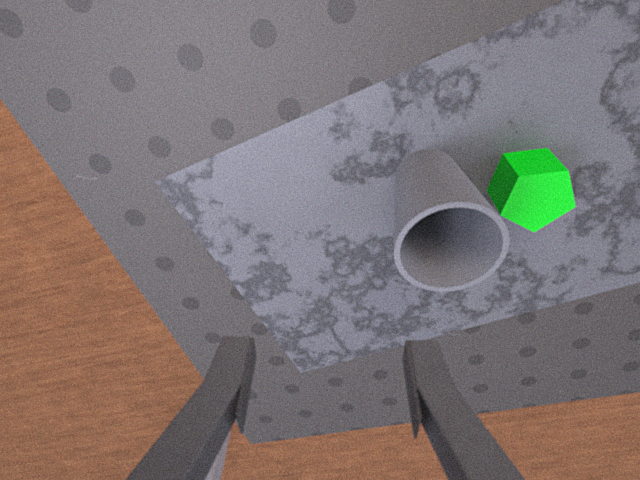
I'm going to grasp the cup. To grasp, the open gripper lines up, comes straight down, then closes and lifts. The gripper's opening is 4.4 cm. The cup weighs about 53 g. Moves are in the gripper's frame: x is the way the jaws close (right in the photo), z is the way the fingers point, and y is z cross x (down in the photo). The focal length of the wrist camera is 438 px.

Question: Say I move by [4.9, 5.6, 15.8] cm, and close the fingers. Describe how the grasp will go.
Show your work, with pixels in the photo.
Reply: Open fingertips: [371, 216] and [438, 217]
Their height above the table: 5.1 cm
Way in: clear.
The fingers overlap it by 3.8 cm from their tips.
Width at the pads: 0.4 cm
Once gripped, the pads press on it about 10° from head-on.
Weight: about 53 g
Center of mass: [436, 207], 2.9 cm horizontally from the middle of where it's gripped
The pads can hold that.
Answer: It's held firmly, and lifts cleanly.

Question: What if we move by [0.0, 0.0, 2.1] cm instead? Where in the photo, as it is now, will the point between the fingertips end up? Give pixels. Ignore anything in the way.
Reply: [329, 298]

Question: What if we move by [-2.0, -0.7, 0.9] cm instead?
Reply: [264, 308]
